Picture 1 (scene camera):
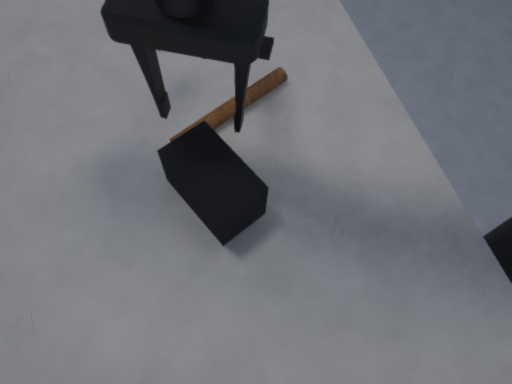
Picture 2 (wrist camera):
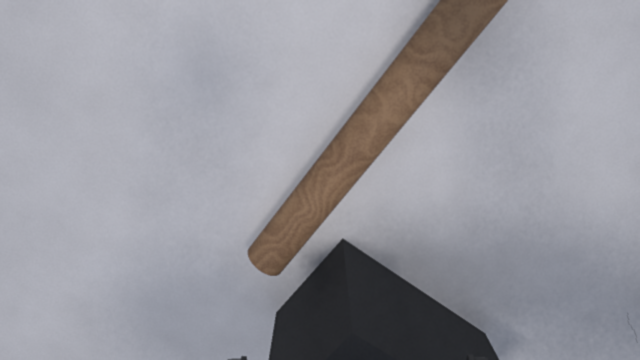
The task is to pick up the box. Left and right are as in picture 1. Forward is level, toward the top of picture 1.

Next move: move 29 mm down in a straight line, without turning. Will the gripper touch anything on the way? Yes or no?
No
